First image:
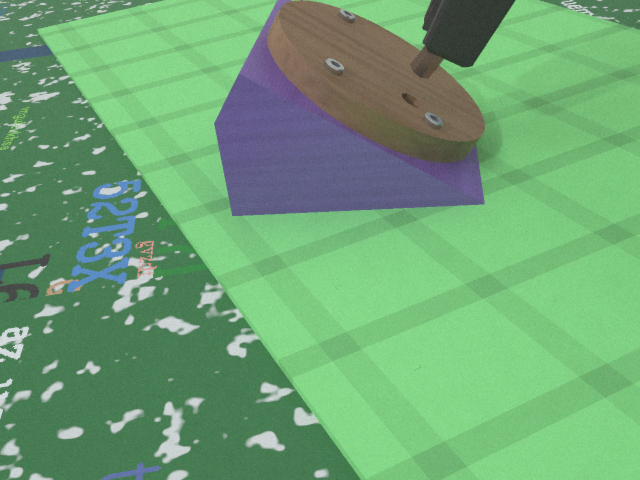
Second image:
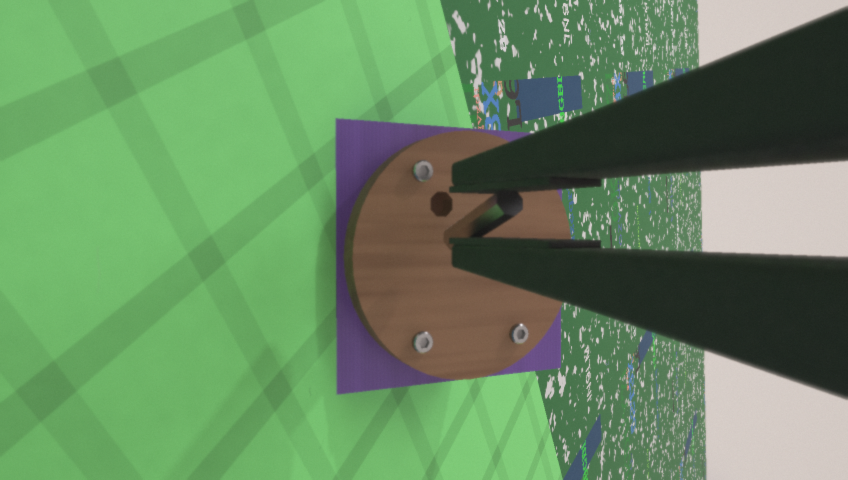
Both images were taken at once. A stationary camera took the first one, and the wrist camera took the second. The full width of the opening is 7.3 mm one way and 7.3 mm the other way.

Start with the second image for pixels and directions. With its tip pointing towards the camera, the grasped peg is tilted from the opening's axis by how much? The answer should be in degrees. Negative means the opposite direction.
-1
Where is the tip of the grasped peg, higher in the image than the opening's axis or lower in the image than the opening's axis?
lower
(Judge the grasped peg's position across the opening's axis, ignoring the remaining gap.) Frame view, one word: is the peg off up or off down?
down
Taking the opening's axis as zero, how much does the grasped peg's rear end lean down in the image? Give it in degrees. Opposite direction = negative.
-18
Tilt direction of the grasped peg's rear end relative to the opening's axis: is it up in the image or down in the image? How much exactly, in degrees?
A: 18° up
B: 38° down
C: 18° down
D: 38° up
A
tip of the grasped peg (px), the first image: (420, 69)
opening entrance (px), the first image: (412, 100)
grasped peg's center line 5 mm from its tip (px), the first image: (429, 58)
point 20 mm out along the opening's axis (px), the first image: (448, 44)
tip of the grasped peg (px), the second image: (454, 238)
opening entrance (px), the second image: (441, 204)
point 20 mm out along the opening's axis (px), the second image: (475, 201)
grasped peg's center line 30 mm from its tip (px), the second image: (507, 202)
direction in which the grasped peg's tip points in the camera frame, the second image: [-0.38, 0.29, 0.88]
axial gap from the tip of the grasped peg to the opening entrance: 6.6 mm
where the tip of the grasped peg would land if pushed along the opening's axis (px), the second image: (444, 238)
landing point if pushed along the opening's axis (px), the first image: (409, 86)
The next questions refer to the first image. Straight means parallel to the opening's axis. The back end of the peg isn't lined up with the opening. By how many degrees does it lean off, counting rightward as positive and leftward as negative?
+5°
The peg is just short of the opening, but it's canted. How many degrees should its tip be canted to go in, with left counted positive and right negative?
-5°
